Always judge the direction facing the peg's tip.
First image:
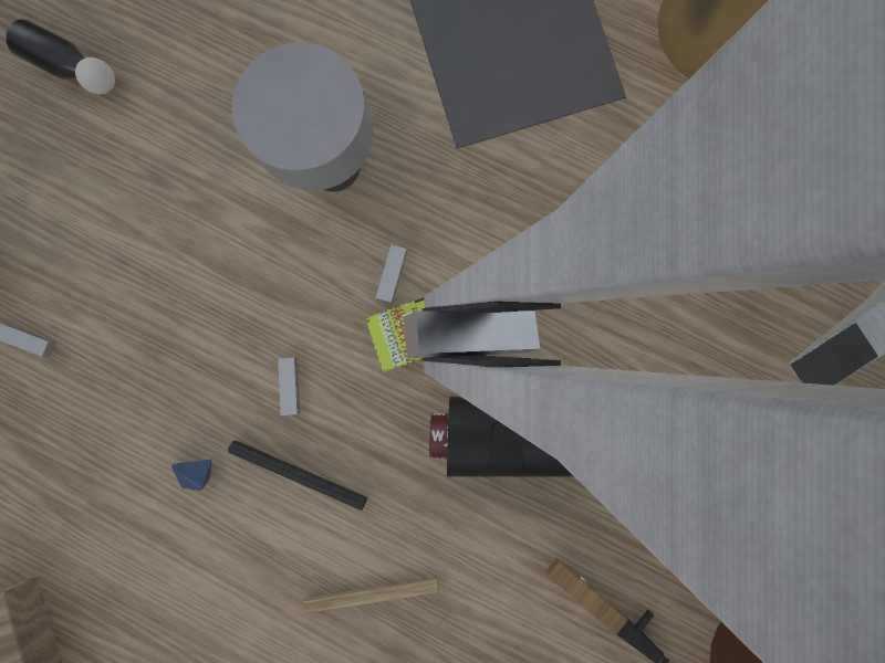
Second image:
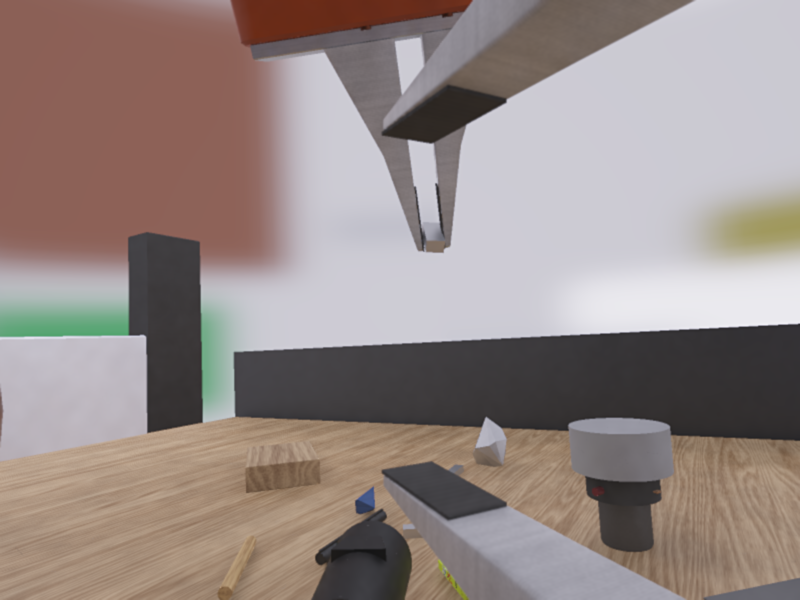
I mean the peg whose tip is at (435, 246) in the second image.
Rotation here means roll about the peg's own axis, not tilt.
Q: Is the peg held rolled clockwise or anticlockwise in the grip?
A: Clockwise
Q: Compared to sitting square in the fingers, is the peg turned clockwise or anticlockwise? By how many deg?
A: Clockwise, 11°
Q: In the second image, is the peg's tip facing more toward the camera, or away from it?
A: Toward
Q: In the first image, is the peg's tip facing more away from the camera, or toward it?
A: Away
